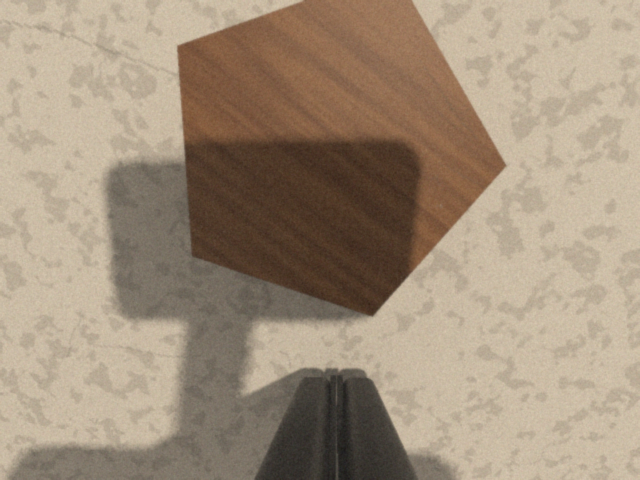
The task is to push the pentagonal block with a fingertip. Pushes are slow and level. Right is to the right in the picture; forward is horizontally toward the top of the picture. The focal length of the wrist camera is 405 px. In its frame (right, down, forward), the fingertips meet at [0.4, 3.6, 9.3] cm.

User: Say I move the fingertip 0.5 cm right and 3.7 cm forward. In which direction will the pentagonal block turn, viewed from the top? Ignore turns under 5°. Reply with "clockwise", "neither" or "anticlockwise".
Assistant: anticlockwise

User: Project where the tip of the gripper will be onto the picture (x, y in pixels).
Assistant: [362, 238]
